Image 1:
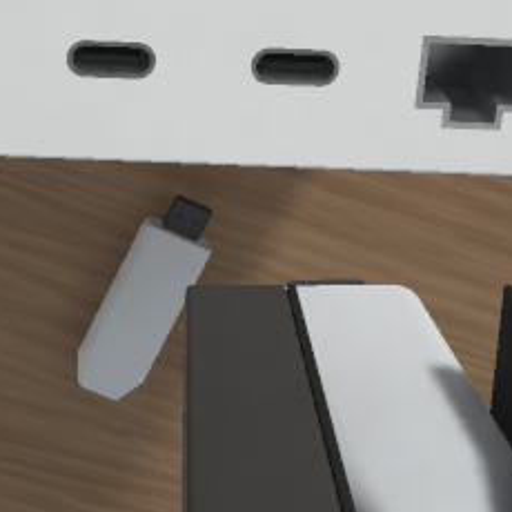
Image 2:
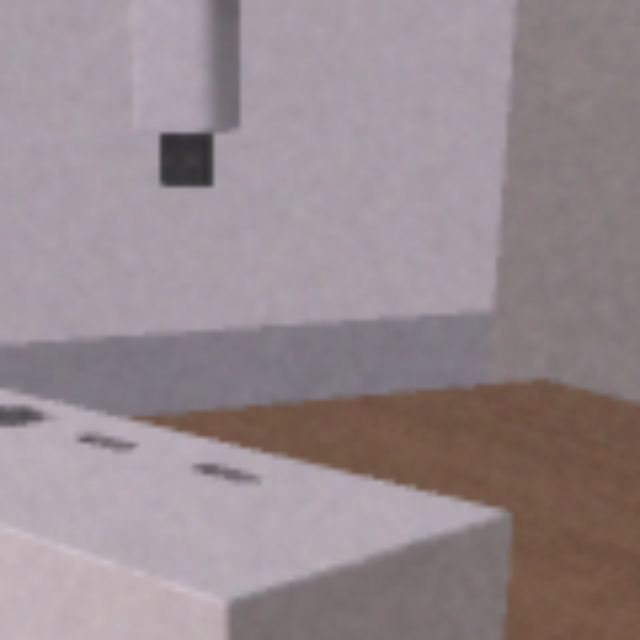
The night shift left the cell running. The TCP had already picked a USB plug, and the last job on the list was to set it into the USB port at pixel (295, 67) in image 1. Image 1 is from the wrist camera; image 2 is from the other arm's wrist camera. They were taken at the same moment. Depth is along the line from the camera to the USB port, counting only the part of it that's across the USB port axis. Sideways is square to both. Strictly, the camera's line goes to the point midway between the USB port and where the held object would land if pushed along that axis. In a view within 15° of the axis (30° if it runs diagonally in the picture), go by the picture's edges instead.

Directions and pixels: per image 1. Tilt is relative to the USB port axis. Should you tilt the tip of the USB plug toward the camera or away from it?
toward
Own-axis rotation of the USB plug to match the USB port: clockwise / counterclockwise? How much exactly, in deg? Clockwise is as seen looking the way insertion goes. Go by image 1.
Clockwise, 3°
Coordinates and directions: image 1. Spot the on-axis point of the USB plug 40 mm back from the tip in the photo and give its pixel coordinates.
[422, 502]
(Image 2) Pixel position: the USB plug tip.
[186, 186]
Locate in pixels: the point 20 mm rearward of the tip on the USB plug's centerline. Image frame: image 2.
[184, 26]
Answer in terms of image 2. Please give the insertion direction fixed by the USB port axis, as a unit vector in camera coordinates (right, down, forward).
[-0.01, 0.97, 0.23]
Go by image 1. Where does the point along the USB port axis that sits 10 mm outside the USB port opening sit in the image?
[307, 91]
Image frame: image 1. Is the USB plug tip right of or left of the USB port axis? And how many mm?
Left, 6 mm
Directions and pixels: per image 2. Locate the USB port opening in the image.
[106, 442]
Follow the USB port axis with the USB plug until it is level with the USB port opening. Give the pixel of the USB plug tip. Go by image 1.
[284, 180]
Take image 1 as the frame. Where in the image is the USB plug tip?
[325, 291]
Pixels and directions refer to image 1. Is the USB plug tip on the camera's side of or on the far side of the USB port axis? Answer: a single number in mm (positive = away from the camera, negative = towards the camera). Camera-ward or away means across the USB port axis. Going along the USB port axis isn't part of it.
12
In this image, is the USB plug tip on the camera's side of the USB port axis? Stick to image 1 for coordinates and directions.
No
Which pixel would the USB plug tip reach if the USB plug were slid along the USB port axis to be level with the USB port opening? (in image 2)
[179, 427]
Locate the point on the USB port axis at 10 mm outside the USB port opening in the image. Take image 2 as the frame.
[107, 365]
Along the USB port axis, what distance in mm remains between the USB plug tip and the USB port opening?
32 mm
